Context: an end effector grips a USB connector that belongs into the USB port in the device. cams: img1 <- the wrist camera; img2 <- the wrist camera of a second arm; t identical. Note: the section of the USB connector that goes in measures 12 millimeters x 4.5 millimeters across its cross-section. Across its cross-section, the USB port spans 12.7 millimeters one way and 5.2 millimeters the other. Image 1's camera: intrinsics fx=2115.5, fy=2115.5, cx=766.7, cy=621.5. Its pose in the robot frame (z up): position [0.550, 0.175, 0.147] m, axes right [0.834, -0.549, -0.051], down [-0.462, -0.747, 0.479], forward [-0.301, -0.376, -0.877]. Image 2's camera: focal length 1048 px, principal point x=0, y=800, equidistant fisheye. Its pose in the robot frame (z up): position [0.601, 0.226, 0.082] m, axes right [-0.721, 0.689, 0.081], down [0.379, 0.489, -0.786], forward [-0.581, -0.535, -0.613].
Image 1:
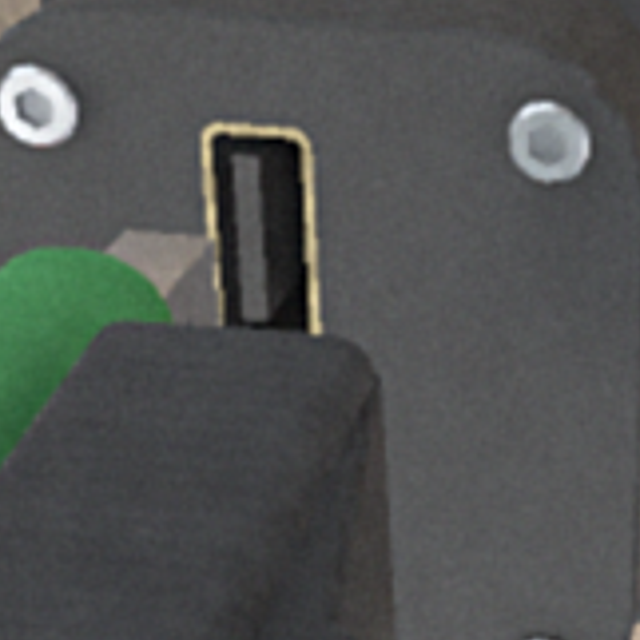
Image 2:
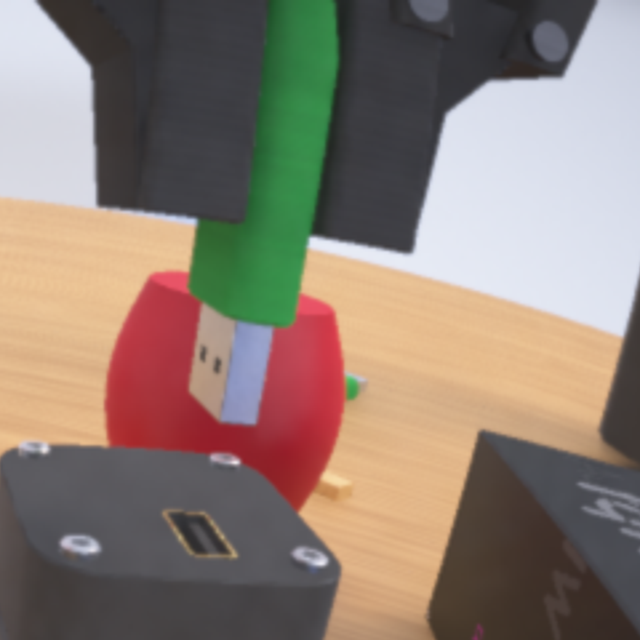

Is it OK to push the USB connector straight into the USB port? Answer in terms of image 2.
Yes. It's lined up and straight, so slide it straight in.
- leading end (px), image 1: x=178, y=349
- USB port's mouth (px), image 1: x=262, y=245
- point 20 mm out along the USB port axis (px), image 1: x=153, y=380
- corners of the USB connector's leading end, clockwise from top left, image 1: x=122, y=229, x=215, y=235, x=231, y=463, x=143, y=456
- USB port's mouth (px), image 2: x=198, y=533
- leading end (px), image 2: x=221, y=408
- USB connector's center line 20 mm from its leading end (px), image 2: x=248, y=239
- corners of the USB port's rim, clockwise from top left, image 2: x=164, y=511, x=203, y=514, x=235, y=557, x=192, y=554
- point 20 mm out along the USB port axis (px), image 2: x=226, y=374
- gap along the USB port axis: 15.9 mm
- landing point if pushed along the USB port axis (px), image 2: x=198, y=533
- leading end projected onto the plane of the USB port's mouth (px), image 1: x=262, y=245

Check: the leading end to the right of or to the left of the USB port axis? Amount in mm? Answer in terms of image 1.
0.0 mm
